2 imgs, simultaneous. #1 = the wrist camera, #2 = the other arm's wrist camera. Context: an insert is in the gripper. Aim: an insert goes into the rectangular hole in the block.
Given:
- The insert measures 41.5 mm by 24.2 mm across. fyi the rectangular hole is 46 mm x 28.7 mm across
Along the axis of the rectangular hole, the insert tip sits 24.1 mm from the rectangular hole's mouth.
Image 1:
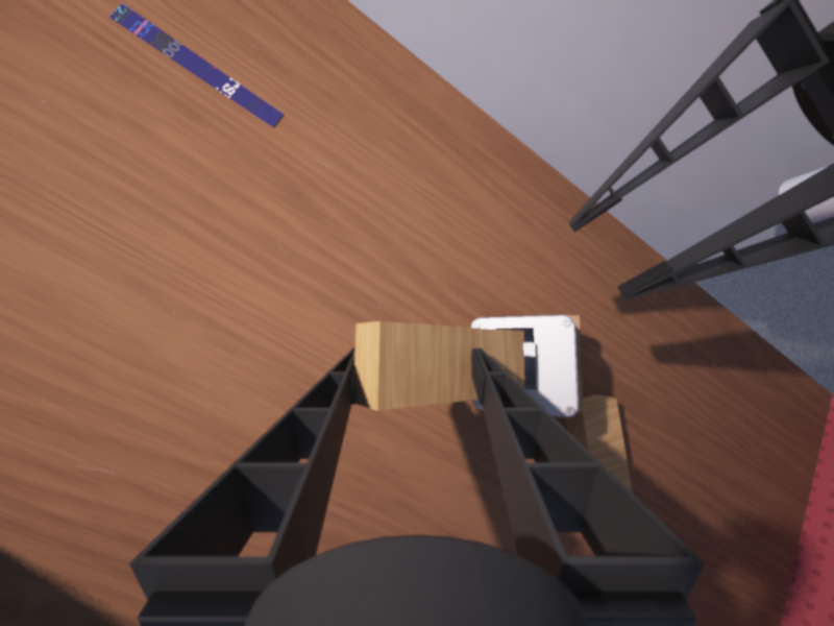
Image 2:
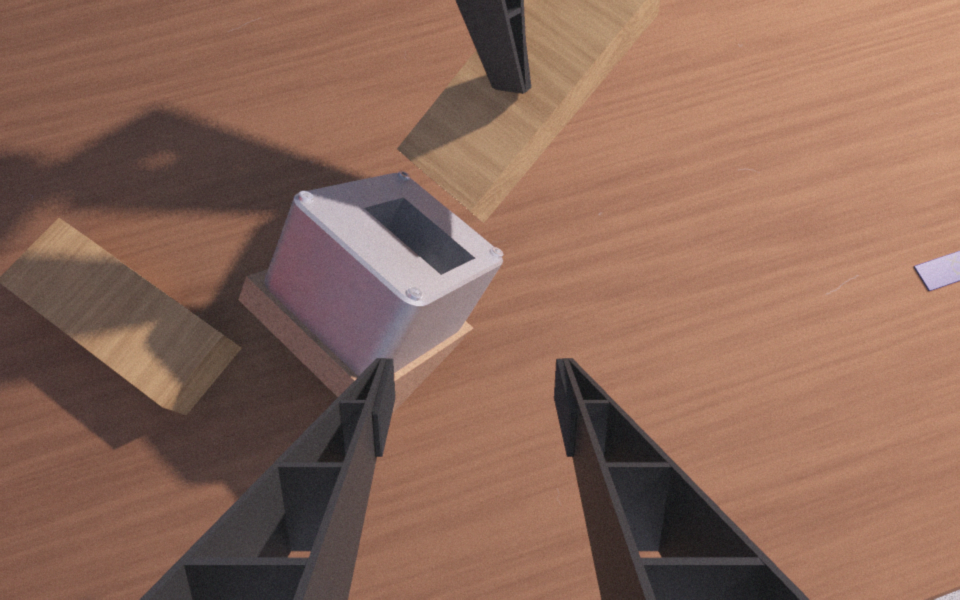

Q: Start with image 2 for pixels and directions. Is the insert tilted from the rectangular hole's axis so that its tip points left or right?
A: left
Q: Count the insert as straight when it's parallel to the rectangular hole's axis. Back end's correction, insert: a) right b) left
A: b
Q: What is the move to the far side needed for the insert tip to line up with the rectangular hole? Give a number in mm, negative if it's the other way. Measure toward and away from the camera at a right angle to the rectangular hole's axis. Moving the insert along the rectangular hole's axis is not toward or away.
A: -1
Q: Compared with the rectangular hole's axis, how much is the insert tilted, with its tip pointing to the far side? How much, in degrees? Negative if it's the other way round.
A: -25.5
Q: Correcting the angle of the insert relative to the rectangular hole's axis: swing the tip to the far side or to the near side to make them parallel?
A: far side
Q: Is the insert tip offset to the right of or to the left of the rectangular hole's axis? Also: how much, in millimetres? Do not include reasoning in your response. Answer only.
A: 1 mm left
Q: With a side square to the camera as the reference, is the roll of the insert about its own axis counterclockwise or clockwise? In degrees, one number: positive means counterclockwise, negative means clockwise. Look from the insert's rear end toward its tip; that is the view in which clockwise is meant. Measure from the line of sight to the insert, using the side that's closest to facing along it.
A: -22.0
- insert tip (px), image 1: (509, 361)
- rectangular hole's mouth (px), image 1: (515, 357)
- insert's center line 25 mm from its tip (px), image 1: (484, 361)
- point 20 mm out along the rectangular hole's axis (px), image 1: (510, 358)
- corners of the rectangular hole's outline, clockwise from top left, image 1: (495, 327), (534, 326), (536, 389), (496, 387)
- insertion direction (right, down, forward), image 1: [0.42, 0.08, 0.90]
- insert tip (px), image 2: (441, 187)
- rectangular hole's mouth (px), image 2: (421, 233)
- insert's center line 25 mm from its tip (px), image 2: (479, 140)
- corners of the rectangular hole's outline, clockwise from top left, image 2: (363, 208), (403, 197), (475, 258), (440, 275)
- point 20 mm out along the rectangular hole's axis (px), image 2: (440, 197)
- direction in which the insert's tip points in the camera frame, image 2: [-0.64, 0.76, 0.10]
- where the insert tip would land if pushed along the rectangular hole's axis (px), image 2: (418, 231)
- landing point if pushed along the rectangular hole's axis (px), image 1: (515, 359)
